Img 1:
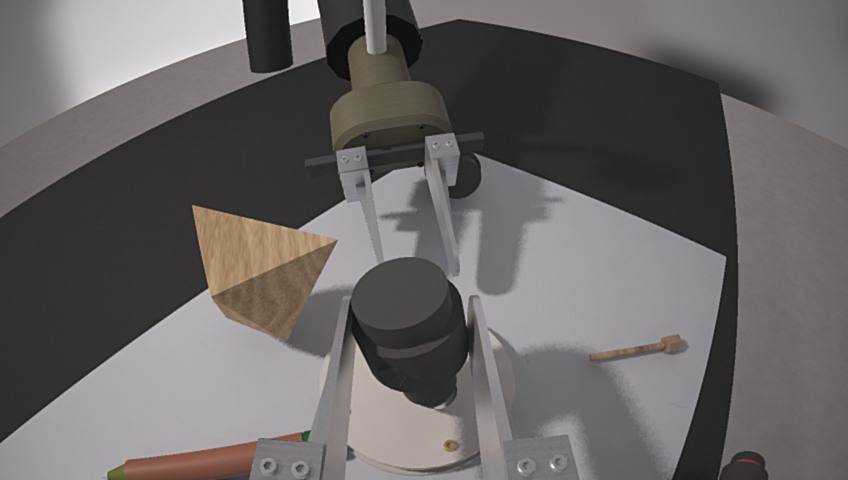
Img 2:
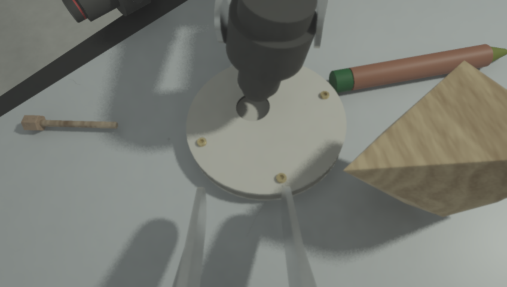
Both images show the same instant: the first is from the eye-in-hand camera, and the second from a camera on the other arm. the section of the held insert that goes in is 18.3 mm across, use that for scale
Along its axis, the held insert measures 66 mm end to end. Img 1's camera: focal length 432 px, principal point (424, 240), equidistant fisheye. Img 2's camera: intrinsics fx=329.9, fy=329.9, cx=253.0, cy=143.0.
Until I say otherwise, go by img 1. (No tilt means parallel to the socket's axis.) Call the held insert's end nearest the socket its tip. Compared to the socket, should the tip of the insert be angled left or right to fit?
Left.
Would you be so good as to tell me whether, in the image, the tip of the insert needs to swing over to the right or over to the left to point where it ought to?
It needs to swing 11° over to the left.
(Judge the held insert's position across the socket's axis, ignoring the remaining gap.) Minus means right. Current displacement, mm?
1.4 mm
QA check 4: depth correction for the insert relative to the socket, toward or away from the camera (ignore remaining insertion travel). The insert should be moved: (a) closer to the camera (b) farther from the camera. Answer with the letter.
b
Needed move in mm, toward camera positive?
-6.0 mm
